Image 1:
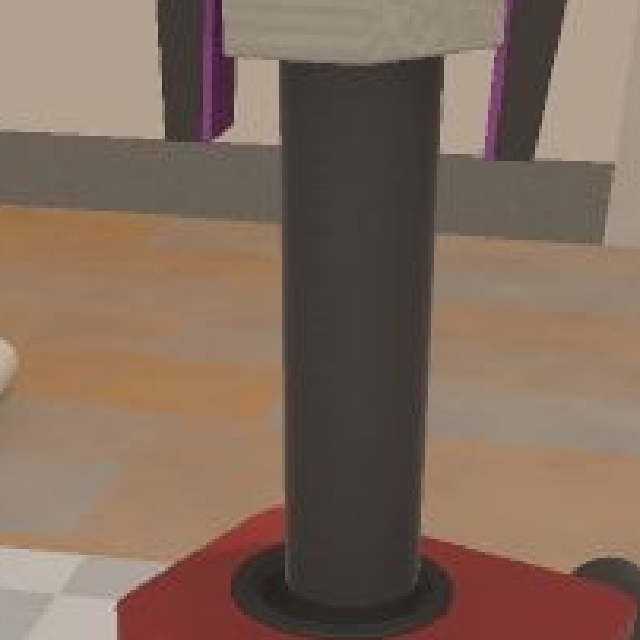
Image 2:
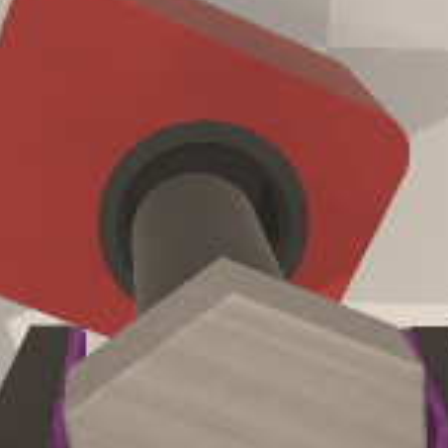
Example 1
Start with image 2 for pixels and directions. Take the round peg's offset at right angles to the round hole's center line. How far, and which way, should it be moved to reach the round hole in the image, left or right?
1.6 mm right
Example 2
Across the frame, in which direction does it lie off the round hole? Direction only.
left
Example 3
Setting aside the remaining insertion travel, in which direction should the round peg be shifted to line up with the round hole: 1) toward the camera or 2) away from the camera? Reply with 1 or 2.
1
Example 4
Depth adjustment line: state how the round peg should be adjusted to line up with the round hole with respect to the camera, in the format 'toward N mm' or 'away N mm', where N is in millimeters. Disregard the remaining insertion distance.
toward 0.9 mm
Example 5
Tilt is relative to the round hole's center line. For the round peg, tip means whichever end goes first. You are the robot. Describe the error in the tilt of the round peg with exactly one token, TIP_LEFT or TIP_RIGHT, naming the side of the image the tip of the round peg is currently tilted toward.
TIP_LEFT
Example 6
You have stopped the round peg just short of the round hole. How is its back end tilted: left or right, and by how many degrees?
Right, 2°
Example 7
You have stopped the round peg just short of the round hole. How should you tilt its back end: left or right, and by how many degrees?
Left, 2°
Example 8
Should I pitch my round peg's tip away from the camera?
No.
